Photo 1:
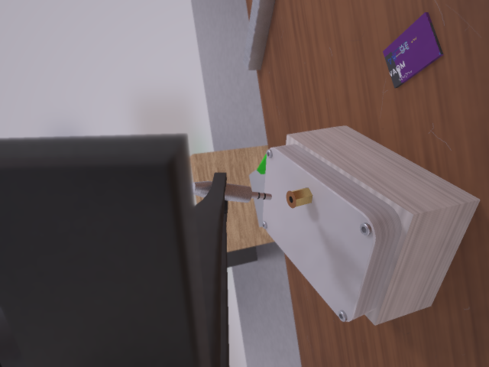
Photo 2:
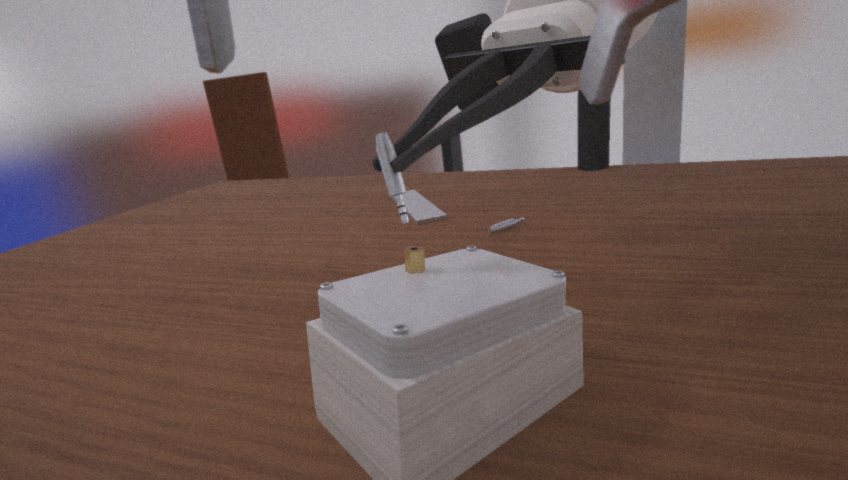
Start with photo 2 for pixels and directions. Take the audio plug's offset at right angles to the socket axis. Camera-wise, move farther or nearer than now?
Nearer
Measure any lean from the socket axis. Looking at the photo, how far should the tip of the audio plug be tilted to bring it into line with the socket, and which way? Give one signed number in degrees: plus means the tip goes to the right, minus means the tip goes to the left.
-13°
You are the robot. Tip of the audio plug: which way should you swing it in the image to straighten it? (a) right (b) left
b
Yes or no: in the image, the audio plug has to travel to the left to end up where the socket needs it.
No
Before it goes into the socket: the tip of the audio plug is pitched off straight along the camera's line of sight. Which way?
Toward the lens
